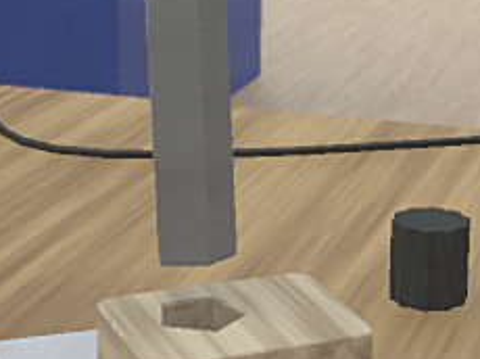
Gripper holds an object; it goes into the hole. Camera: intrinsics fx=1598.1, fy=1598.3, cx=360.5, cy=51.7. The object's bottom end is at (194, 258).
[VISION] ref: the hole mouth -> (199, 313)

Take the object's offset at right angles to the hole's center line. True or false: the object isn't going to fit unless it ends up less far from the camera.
True
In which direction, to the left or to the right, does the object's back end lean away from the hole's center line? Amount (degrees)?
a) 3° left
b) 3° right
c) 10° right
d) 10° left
a
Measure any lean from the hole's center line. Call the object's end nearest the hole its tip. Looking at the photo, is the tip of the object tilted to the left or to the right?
To the right.
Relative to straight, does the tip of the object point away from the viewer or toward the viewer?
toward
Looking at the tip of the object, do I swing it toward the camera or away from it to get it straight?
Away
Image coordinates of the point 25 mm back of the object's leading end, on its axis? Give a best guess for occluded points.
(188, 144)
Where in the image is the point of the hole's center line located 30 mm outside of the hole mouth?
(200, 178)
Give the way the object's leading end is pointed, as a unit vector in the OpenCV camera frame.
[0.04, 0.99, 0.10]
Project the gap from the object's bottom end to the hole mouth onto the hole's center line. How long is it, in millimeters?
9.6 mm
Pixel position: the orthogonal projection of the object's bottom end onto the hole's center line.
(199, 271)
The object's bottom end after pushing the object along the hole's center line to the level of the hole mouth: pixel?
(193, 300)
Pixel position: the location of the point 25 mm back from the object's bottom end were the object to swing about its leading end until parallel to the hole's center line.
(194, 147)
